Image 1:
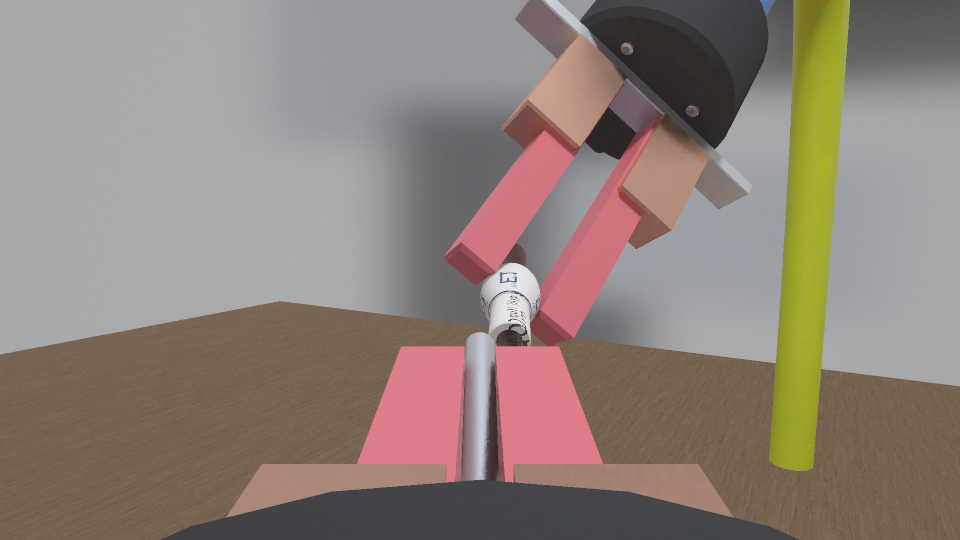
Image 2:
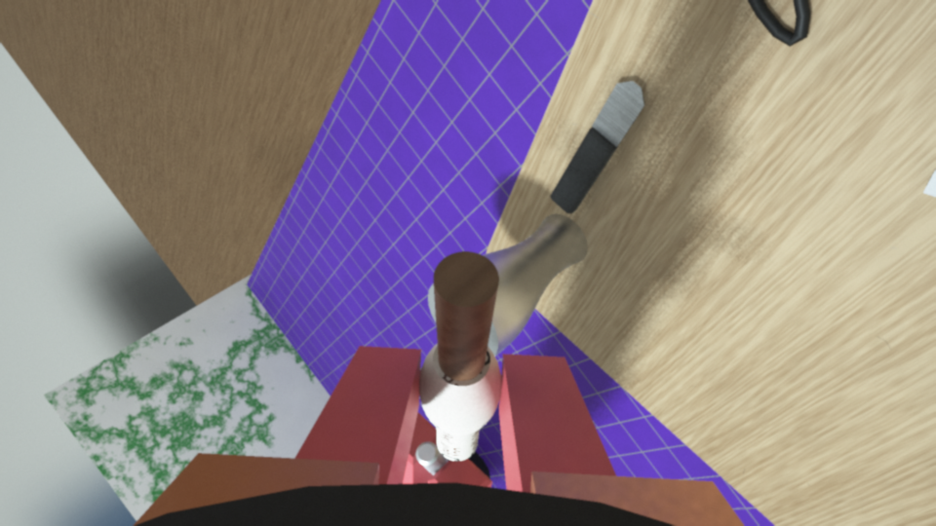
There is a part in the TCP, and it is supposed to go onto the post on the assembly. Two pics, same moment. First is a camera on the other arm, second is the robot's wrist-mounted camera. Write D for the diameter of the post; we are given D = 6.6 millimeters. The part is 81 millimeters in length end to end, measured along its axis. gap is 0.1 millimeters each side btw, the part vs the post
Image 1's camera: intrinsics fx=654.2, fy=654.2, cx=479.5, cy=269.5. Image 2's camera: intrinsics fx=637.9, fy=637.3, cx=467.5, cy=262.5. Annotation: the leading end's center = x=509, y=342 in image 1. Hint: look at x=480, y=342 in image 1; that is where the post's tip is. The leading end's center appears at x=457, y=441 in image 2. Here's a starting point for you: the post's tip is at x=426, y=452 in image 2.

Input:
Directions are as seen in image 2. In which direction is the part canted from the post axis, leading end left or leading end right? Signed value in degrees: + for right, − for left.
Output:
-10

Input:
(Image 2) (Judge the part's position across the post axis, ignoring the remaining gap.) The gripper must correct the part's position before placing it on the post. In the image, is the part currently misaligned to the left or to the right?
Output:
To the right

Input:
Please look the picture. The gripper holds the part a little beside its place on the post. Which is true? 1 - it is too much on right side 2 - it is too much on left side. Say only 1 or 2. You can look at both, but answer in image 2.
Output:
1

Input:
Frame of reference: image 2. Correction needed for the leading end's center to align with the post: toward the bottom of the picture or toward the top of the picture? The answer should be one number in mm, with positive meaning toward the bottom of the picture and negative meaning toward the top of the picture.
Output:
+1

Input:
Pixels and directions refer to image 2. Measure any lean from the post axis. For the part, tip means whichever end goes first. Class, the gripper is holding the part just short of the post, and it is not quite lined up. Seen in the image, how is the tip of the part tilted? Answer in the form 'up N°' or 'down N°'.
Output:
down 6°

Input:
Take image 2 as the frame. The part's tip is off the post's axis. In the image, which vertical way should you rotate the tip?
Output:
Up

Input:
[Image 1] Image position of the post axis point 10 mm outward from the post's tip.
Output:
x=480, y=319

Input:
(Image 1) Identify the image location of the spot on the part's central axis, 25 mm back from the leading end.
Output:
x=510, y=308

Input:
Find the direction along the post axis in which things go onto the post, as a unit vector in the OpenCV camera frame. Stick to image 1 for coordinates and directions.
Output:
[0.00, 0.47, -0.89]

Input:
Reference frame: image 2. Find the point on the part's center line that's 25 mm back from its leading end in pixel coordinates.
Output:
x=459, y=406

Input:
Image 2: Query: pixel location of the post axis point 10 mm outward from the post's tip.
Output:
x=419, y=445

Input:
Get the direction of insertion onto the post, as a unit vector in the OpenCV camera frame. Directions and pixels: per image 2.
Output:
[0.14, 0.47, 0.87]

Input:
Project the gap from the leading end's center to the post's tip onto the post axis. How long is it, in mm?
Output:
11 mm

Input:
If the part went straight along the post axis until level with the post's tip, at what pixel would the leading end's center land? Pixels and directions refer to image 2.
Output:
x=463, y=449

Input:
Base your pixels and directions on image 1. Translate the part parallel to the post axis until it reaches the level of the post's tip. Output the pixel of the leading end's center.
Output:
x=511, y=369

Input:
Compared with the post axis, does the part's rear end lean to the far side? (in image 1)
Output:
yes

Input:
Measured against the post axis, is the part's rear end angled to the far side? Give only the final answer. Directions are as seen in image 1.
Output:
yes
